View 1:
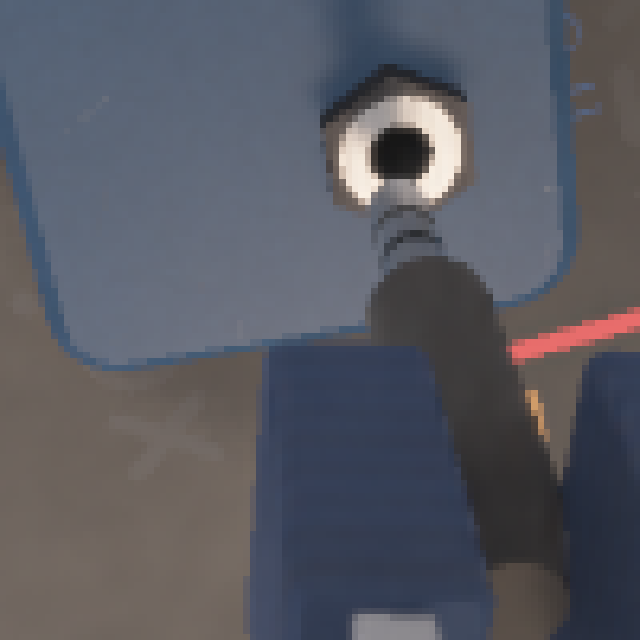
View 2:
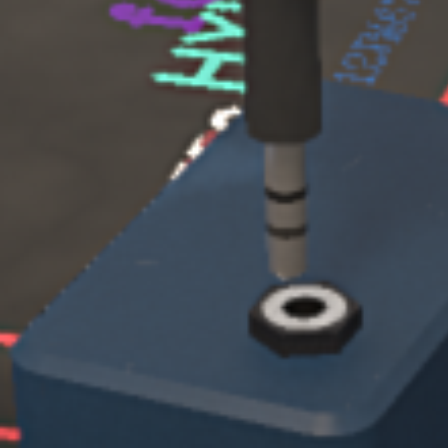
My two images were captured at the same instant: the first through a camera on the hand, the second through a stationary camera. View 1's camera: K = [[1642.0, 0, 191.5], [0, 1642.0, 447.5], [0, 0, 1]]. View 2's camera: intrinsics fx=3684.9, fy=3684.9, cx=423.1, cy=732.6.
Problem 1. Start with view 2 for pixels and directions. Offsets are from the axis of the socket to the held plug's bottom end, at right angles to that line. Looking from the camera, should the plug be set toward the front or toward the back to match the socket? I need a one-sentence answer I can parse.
It should be set toward the back.
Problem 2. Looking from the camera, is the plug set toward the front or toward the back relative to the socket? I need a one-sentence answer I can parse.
It is set toward the front.
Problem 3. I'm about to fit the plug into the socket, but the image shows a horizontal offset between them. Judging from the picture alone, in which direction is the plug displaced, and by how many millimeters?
Left, 1 mm.
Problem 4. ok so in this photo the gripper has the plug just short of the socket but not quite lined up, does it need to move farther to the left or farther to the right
farther to the right
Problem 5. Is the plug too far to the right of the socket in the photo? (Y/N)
N
